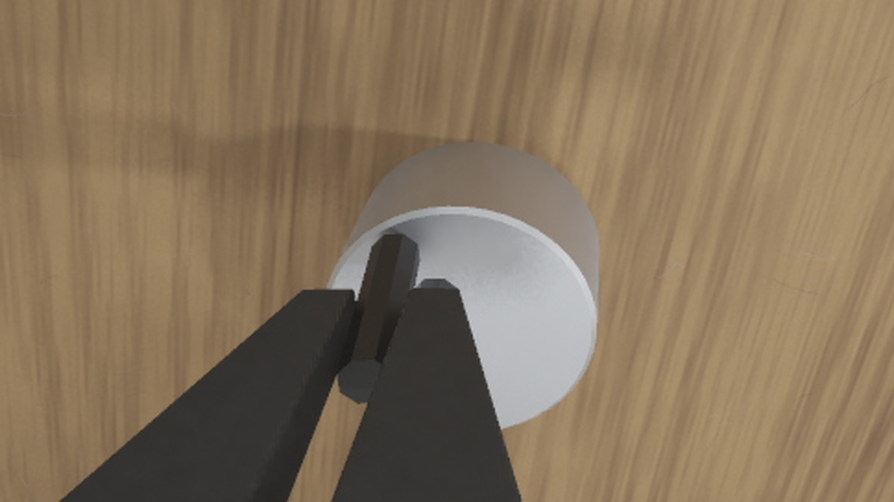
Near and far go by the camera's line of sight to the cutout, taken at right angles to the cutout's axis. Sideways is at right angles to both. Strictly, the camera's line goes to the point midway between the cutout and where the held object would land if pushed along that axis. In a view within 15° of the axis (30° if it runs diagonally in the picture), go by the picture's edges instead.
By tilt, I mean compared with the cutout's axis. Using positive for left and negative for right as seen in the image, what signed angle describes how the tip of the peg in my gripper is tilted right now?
5°
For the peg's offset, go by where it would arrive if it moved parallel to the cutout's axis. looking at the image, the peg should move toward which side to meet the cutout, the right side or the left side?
the right side
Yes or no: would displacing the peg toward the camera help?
No
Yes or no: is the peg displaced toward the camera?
Yes
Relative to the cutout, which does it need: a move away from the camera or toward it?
away
